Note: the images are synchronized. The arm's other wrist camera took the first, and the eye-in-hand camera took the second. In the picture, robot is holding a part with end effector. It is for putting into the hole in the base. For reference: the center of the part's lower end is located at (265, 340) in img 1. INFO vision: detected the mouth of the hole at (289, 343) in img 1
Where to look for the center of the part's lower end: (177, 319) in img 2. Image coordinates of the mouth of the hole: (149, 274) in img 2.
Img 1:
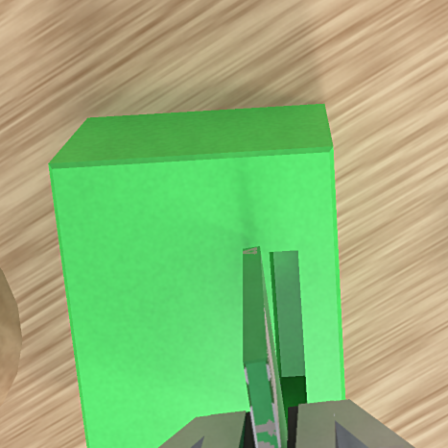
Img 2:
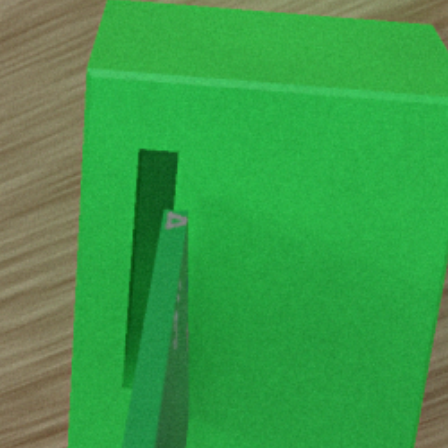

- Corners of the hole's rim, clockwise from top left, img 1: (269, 251), (298, 250), (309, 430), (281, 431)
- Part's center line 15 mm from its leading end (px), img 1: (269, 398)
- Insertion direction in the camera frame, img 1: [-0.03, -0.24, 0.97]
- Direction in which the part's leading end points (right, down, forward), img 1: [-0.08, -0.12, 0.99]
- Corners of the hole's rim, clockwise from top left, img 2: (138, 148), (178, 151), (158, 390), (122, 387)
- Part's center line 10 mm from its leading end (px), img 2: (166, 397)
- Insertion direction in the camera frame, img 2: [0.01, -0.34, 0.94]
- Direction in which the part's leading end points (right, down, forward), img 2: [0.08, -0.44, 0.89]
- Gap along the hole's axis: 3 mm
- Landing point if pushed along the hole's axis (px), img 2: (178, 300)
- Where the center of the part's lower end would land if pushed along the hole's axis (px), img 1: (265, 327)
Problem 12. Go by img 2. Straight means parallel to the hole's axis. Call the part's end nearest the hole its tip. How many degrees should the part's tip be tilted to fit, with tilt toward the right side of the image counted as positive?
-3.1°
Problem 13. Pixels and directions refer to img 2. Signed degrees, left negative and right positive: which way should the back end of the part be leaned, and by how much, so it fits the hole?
+3.1°
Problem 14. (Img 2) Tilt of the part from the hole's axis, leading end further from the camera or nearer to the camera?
Nearer
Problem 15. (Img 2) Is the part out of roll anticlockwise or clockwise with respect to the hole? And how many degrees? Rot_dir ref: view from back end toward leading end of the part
4.3° anticlockwise
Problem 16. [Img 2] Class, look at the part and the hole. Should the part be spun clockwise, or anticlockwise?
clockwise
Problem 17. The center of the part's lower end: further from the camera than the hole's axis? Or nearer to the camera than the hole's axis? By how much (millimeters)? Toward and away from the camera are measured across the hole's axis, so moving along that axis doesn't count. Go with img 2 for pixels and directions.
3 mm further
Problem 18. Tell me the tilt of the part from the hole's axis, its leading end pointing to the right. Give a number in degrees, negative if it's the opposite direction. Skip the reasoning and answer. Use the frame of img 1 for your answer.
-2.6
